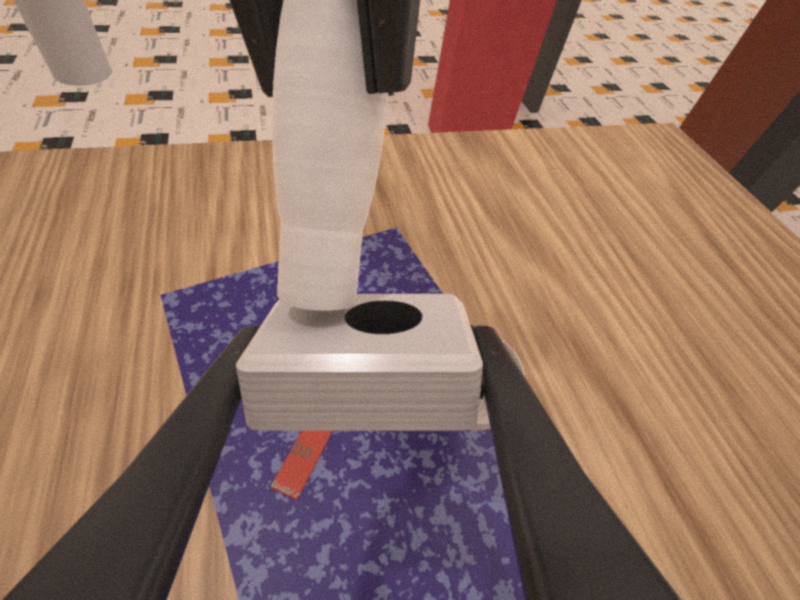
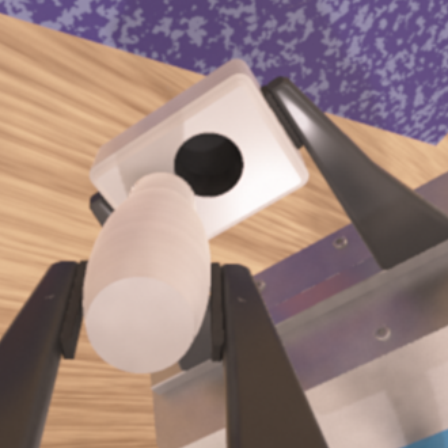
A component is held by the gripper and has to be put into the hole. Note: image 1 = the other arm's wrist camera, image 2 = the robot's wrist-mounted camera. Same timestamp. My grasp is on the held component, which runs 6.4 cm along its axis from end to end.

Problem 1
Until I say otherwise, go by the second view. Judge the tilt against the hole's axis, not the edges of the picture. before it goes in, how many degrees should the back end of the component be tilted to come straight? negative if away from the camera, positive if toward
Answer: -11°

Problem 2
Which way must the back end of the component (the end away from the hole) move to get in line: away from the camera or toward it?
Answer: Away from the camera

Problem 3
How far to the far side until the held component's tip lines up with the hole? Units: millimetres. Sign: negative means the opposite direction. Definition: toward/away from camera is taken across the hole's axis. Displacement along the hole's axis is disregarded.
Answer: -9.1

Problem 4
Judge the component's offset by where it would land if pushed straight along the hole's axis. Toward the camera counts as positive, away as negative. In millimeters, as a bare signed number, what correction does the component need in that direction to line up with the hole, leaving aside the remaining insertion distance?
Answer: 9.1
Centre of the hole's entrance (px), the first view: (383, 315)
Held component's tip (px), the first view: (317, 299)
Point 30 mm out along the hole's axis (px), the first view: (381, 177)
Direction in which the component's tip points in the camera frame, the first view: [-0.12, 0.96, 0.25]
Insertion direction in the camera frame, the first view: [0.00, 0.92, 0.40]
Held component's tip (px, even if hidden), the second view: (161, 204)
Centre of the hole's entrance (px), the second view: (208, 166)
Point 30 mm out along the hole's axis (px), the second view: (211, 225)
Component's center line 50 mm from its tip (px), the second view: (147, 287)
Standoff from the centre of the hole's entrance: 4.3 mm
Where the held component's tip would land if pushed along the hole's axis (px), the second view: (162, 197)
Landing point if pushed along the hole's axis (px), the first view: (318, 317)
